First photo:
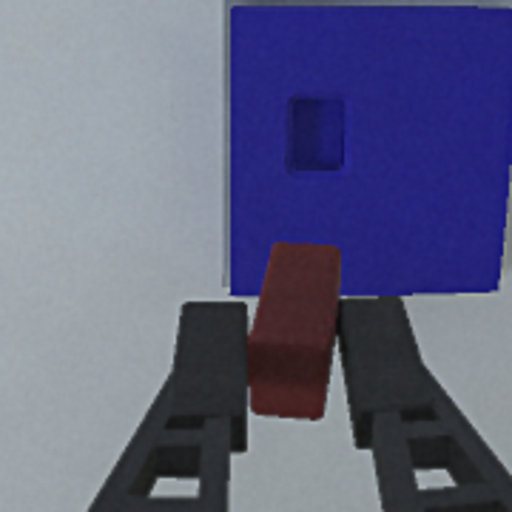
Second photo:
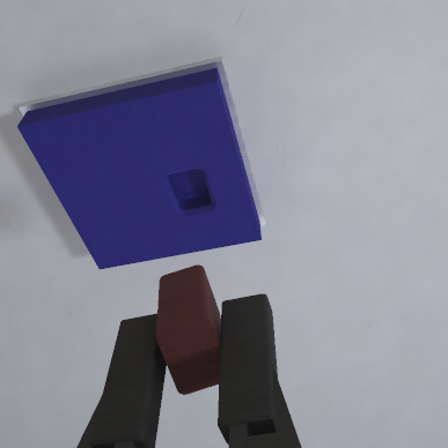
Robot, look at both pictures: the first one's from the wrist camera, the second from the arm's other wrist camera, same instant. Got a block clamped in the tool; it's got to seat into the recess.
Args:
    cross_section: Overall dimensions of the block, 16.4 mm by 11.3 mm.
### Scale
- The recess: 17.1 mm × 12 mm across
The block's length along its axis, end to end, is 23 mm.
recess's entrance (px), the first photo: (319, 136)
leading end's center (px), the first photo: (306, 282)
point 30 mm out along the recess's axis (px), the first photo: (331, 174)
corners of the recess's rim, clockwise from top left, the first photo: (293, 99), (346, 99), (344, 173), (291, 173)
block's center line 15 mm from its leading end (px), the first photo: (294, 345)
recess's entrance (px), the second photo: (190, 192)
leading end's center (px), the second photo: (190, 298)
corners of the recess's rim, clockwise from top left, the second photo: (166, 177), (200, 170), (212, 207), (180, 213)
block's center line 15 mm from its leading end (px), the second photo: (192, 334)
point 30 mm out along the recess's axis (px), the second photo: (184, 254)
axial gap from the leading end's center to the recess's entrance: 56.6 mm
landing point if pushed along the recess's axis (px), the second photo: (198, 165)
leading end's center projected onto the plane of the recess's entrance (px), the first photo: (290, 182)

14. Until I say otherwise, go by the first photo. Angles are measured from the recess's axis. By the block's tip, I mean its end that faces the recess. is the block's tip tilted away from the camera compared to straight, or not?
no

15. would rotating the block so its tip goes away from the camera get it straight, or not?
yes

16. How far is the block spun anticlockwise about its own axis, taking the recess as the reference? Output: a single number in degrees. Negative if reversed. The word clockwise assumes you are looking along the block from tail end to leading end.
2

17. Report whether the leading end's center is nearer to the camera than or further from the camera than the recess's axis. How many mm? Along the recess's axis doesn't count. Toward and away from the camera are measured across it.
8.8 mm further

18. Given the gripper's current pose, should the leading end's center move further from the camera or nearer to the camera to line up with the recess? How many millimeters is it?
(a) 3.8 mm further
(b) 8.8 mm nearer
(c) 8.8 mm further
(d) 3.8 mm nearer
b

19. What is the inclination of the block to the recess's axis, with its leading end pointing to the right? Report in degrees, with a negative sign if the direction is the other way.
14

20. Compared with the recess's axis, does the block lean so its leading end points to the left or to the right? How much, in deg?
14° right

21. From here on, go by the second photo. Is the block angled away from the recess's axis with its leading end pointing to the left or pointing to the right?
left

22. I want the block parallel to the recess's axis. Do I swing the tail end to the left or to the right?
left
